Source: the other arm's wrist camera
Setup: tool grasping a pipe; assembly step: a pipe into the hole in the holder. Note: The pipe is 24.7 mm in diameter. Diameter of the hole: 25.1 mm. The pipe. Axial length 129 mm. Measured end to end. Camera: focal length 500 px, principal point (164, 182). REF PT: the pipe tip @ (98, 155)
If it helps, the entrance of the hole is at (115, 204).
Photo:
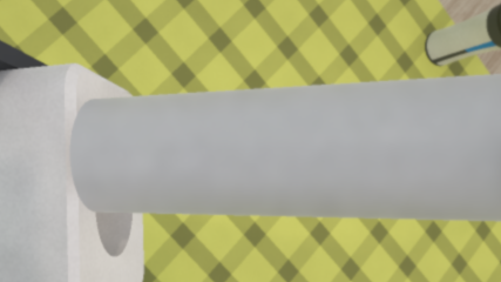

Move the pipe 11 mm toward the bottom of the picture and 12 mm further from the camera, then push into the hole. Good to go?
Not yet. Tilt the pipe's rear end 4° further from the camera, pivoting on its tip. Then make that move, and push it straight in.
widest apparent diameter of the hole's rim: 103 px
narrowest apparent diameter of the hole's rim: 38 px
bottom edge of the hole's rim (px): (117, 256)
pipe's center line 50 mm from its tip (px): (339, 151)
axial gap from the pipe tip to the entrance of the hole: 1 mm
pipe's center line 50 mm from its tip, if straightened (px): (338, 144)
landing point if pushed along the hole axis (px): (94, 156)
